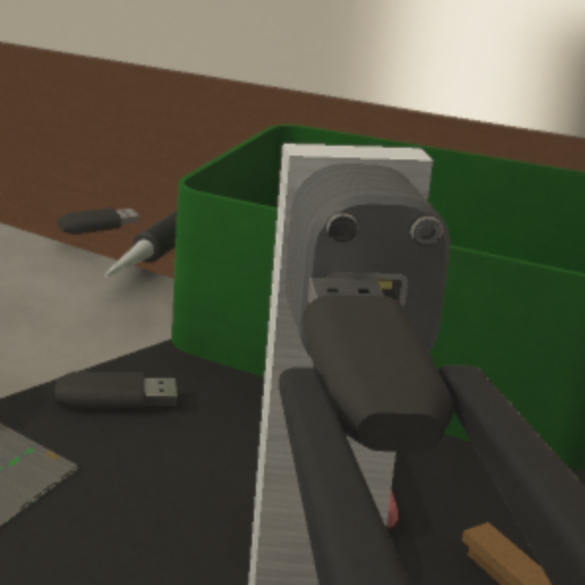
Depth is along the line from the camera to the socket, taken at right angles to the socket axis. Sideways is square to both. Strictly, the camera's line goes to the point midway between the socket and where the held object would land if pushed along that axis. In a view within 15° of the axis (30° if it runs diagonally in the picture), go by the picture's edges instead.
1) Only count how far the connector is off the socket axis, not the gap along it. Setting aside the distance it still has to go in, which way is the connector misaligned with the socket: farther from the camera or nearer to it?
Nearer
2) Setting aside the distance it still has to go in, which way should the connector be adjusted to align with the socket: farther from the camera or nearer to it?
Farther
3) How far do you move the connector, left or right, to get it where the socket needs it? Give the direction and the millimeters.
3.7 mm right
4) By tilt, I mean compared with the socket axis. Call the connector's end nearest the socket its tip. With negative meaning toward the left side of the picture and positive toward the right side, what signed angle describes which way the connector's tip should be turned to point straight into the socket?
-1.6°
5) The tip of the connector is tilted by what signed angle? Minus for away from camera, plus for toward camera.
-2.2°
